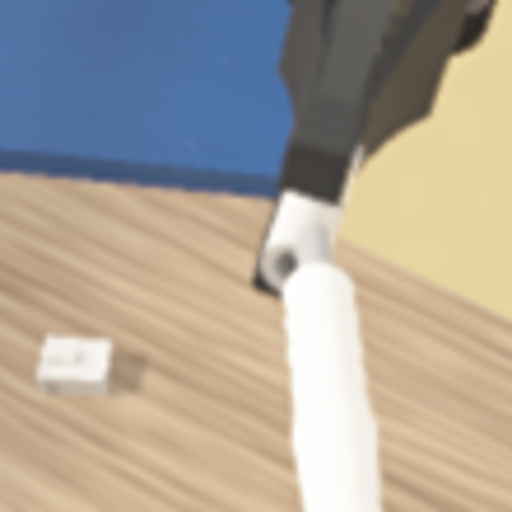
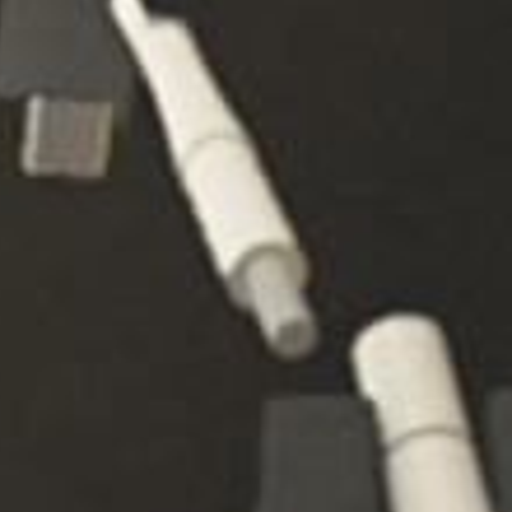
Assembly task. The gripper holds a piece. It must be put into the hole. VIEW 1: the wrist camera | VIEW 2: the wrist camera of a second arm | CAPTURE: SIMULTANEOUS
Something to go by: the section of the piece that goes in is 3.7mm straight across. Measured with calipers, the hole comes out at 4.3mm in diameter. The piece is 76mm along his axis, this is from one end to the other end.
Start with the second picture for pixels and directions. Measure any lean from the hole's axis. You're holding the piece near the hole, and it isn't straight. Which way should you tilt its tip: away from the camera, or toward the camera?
away
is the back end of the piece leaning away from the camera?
yes
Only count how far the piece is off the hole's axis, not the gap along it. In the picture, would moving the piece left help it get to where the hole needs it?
No
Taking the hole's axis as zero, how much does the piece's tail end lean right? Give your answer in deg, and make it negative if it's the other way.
-8
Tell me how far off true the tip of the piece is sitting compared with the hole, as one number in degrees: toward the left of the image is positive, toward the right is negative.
-8°
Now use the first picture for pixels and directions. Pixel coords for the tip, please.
(312,236)
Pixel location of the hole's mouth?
(292,268)
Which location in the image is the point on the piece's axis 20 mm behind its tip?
(326,355)
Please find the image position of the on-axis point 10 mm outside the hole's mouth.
(272,326)
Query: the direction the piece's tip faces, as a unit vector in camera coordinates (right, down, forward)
[-0.05, -0.62, 0.78]
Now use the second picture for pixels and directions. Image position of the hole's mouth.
(398,348)
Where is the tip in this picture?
(294,337)
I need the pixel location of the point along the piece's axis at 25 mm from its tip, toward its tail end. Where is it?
(232,197)
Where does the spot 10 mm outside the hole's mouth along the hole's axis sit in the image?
(376,261)
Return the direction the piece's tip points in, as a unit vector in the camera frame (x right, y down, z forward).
[0.27, 0.43, -0.86]
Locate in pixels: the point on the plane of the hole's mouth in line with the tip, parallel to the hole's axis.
(301,372)
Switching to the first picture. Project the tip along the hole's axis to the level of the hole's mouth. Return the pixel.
(319,215)
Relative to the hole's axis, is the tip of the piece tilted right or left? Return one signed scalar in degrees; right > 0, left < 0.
-14
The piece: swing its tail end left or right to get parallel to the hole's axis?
Left
